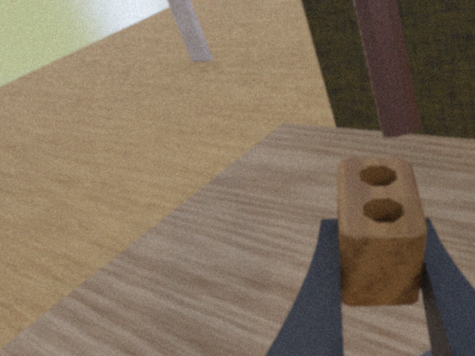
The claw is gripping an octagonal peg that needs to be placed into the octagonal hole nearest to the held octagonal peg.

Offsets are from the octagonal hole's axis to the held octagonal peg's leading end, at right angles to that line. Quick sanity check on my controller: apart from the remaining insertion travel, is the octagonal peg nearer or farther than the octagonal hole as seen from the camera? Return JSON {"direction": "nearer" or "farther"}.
{"direction": "nearer"}
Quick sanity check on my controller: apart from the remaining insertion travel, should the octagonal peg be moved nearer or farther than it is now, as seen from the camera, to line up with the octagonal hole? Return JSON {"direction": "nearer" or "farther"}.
{"direction": "farther"}
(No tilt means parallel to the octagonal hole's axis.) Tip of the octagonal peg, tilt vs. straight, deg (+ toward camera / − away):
15°
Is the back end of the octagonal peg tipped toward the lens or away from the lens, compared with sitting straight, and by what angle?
Away from the lens, 15°
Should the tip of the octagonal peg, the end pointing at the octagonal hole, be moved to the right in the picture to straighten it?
No
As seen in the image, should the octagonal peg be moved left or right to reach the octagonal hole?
Left
